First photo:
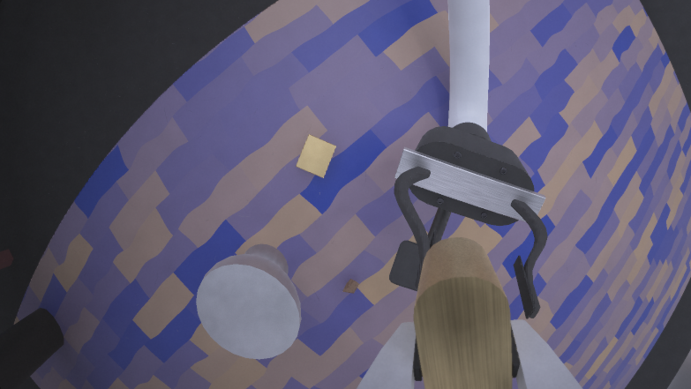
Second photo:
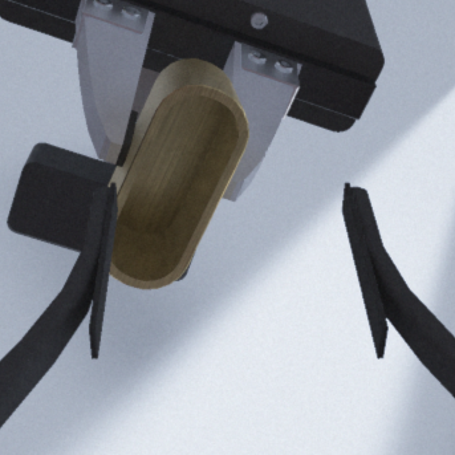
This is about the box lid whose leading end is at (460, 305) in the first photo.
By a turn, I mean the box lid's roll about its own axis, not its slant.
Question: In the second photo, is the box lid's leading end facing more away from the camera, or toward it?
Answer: Toward

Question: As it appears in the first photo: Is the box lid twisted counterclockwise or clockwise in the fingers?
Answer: Counterclockwise

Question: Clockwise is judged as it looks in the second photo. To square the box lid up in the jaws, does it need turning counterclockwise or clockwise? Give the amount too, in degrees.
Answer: 6° counterclockwise
